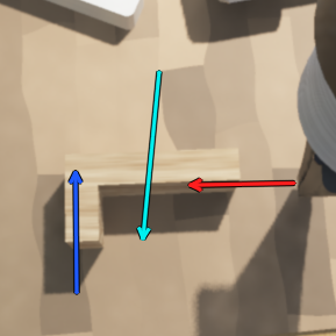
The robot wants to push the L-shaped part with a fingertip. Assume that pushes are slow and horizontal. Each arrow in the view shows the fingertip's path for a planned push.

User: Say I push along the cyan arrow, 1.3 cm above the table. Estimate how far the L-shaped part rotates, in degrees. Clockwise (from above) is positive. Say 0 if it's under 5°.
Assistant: 37

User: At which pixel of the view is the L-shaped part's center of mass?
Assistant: (136, 184)

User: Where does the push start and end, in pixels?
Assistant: From (159, 72) to (143, 238)
